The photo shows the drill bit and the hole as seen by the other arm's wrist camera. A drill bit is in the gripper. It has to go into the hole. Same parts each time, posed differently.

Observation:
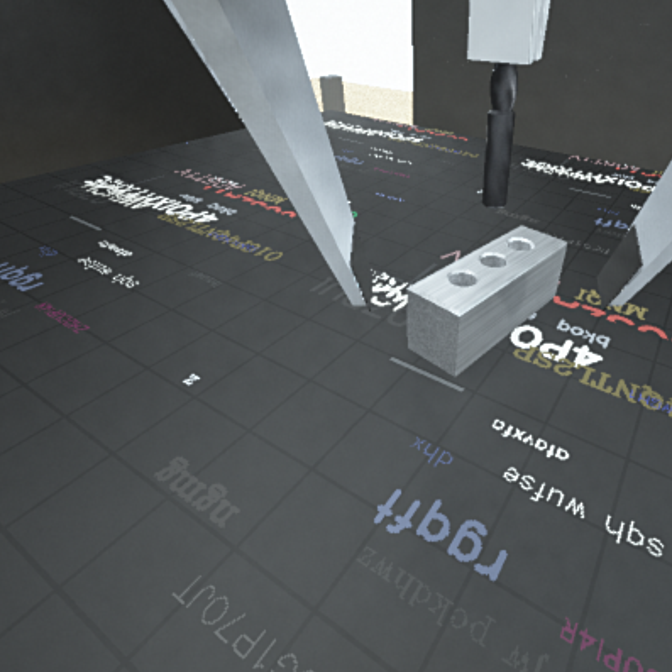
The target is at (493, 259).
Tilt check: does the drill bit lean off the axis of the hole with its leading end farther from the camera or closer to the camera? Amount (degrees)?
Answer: Closer, 4°
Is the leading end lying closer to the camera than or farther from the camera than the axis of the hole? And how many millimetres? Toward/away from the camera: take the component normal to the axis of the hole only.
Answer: Farther, 0.6 mm

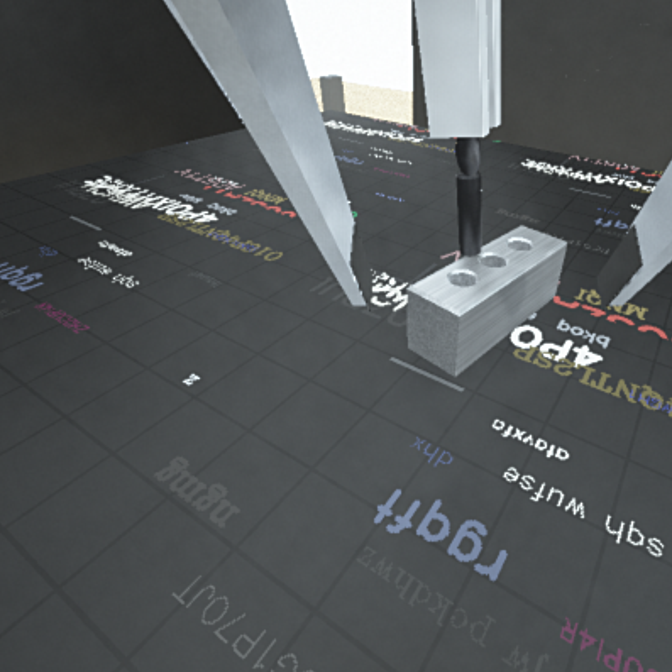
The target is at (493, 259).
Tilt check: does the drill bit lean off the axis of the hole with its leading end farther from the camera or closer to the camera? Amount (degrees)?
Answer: Closer, 1°
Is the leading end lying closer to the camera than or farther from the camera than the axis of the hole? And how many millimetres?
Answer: Farther, 2.3 mm

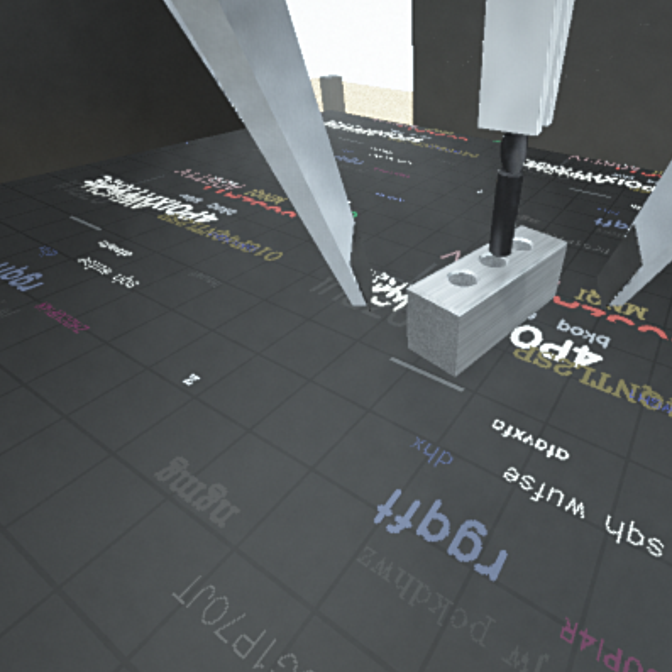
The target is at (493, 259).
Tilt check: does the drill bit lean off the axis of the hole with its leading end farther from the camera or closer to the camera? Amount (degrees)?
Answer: 0°
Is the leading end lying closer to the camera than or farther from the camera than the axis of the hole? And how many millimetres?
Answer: Closer, 3.8 mm

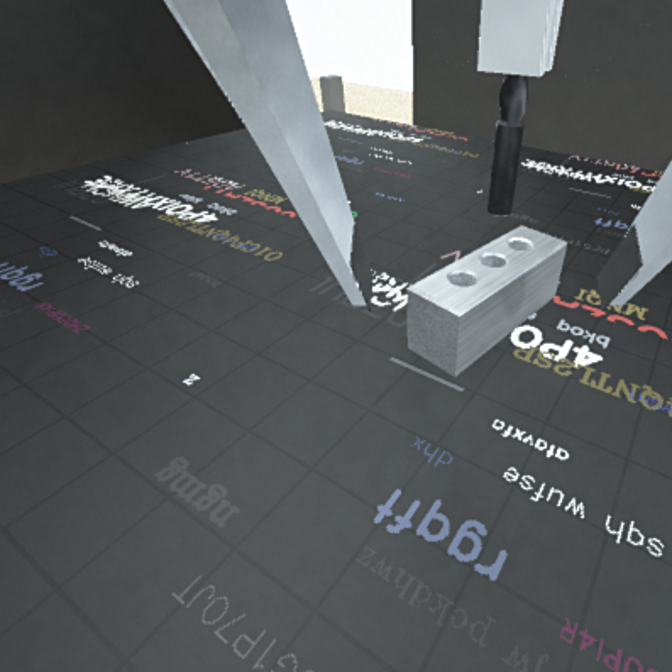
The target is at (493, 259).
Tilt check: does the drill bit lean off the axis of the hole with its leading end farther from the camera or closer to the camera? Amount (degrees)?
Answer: 0°
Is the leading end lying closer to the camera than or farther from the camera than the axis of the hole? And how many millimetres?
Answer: 0.0 mm

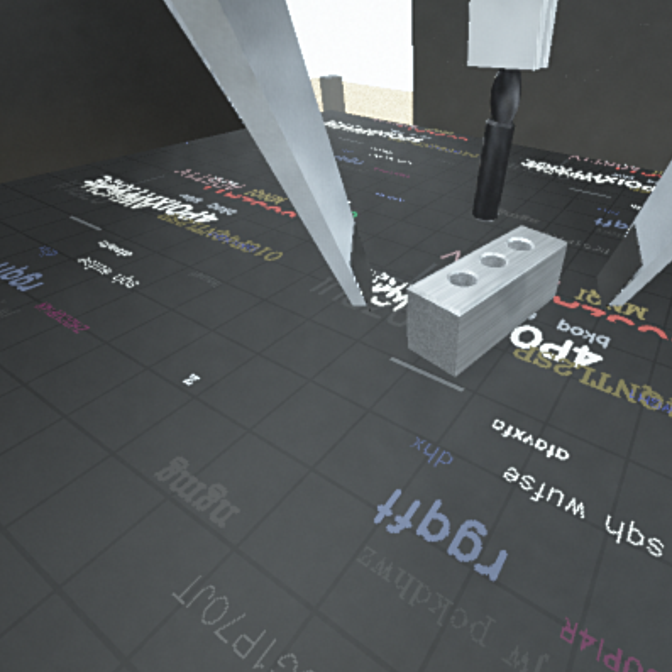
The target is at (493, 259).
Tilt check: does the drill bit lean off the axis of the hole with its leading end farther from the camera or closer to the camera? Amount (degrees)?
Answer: 0°
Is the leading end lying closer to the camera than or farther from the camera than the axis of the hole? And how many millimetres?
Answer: Closer, 10.3 mm

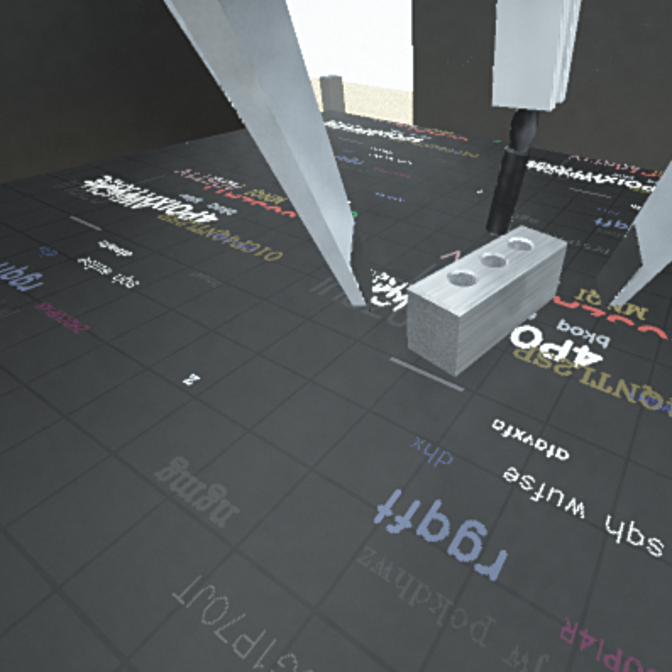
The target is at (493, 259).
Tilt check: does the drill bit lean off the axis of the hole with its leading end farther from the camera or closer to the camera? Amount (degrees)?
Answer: Farther, 1°
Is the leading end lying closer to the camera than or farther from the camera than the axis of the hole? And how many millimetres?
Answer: Farther, 2.8 mm

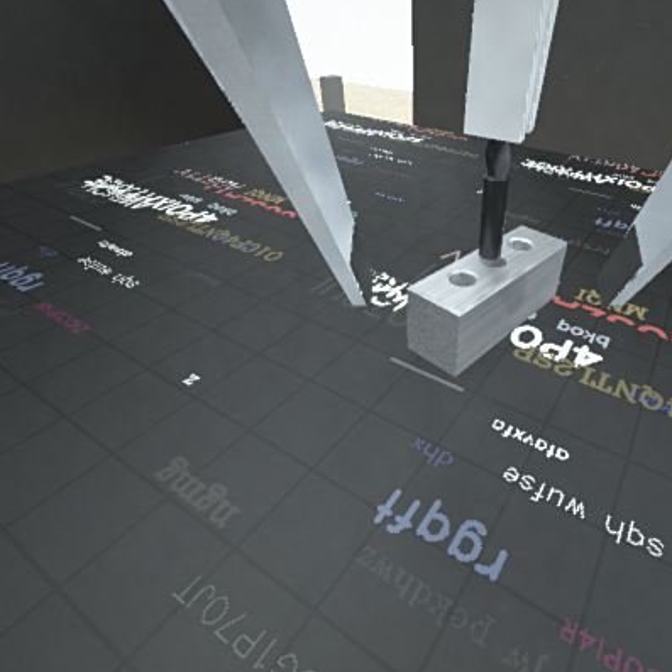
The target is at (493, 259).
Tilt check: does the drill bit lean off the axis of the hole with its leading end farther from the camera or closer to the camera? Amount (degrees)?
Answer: Closer, 1°
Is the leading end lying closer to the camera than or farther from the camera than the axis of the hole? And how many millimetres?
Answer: Closer, 1.4 mm

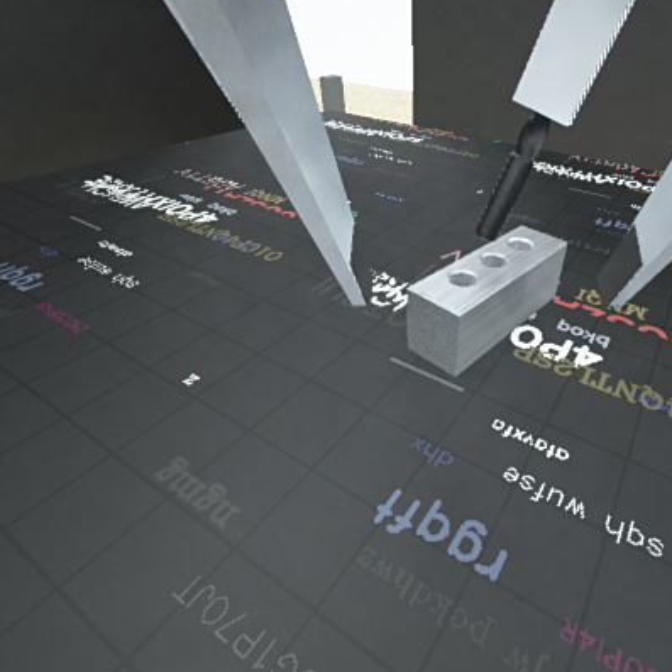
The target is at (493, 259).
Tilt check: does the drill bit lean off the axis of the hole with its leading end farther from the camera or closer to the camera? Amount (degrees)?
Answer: Closer, 6°
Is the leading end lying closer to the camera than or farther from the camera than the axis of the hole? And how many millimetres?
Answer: Closer, 2.5 mm
